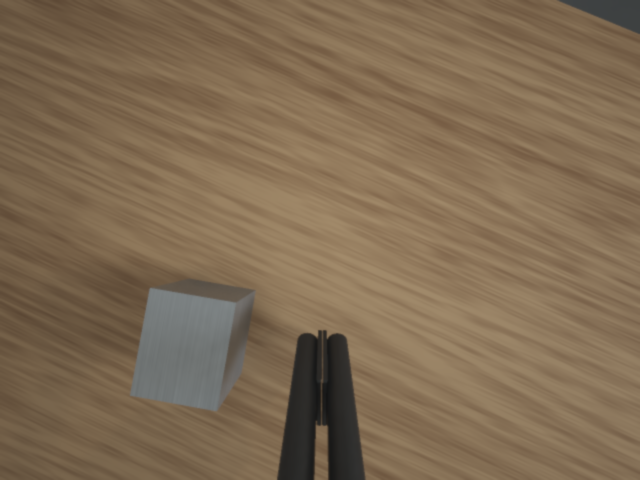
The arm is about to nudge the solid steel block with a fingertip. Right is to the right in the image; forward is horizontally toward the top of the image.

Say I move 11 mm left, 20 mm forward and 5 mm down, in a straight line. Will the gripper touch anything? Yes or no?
No

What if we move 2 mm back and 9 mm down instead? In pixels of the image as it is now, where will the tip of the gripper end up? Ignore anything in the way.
(322, 345)

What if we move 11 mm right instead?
(350, 349)

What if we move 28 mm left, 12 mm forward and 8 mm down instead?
(258, 313)

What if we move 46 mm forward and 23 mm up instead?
(322, 229)
